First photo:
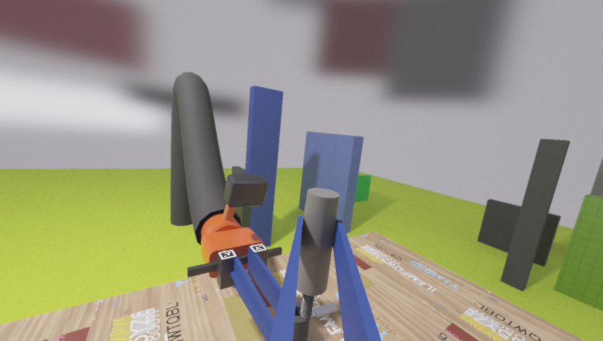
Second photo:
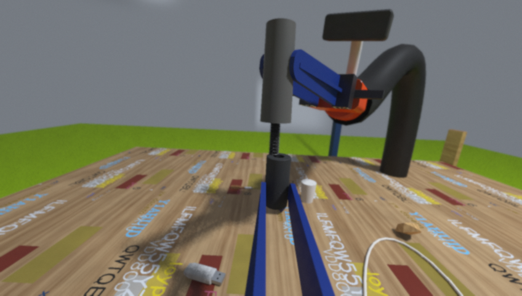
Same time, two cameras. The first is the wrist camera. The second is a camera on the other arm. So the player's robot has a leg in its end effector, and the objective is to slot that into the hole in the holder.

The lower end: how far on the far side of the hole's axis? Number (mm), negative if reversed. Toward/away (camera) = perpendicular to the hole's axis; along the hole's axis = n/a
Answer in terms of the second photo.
4.6
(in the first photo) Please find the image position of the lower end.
(305, 314)
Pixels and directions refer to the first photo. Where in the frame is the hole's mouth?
(297, 311)
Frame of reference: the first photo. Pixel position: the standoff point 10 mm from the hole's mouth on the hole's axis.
(299, 298)
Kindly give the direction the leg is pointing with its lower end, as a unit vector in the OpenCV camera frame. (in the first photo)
[-0.12, 0.97, 0.19]
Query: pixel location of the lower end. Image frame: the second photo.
(273, 153)
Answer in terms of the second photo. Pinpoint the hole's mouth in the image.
(278, 156)
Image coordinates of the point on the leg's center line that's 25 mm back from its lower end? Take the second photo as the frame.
(275, 120)
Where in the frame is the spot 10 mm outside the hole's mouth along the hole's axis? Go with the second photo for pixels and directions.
(279, 142)
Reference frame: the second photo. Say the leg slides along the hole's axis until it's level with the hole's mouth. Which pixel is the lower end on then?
(273, 154)
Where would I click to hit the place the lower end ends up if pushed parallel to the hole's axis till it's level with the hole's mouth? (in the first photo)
(305, 314)
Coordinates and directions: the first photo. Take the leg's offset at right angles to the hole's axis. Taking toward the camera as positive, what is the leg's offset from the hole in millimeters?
1.6 mm
